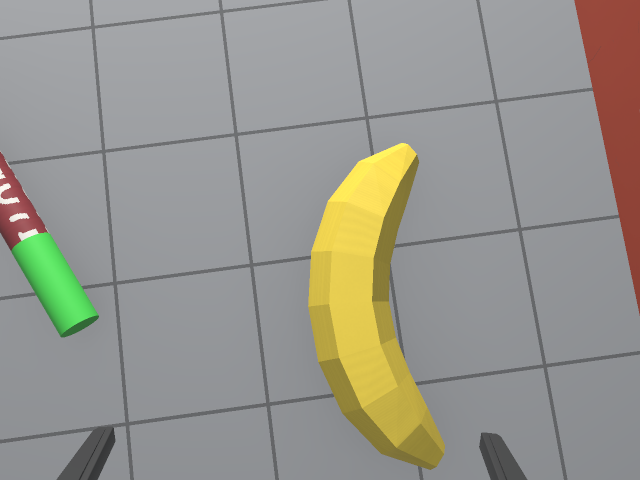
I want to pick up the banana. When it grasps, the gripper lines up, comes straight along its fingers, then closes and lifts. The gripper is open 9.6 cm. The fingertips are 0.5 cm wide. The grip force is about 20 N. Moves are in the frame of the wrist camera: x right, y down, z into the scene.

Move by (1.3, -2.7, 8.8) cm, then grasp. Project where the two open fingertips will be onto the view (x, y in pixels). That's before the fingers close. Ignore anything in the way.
(219, 297) and (453, 301)

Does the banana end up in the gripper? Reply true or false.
true

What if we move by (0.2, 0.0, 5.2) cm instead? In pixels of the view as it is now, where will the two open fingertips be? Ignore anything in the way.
(171, 385) and (444, 389)
